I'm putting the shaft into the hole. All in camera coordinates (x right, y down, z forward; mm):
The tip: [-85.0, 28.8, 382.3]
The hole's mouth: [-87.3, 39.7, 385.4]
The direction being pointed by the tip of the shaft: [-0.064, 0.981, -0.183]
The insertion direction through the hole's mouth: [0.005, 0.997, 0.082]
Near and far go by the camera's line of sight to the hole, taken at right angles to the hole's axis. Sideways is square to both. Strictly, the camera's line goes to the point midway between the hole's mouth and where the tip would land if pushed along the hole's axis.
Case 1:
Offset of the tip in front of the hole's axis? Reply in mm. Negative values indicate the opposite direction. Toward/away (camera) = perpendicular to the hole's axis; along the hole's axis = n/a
3
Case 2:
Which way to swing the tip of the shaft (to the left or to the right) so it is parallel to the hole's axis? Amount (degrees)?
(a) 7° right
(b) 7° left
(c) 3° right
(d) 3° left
a
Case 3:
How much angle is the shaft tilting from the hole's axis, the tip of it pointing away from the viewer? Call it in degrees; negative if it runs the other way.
-14
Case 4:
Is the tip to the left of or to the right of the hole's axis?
right
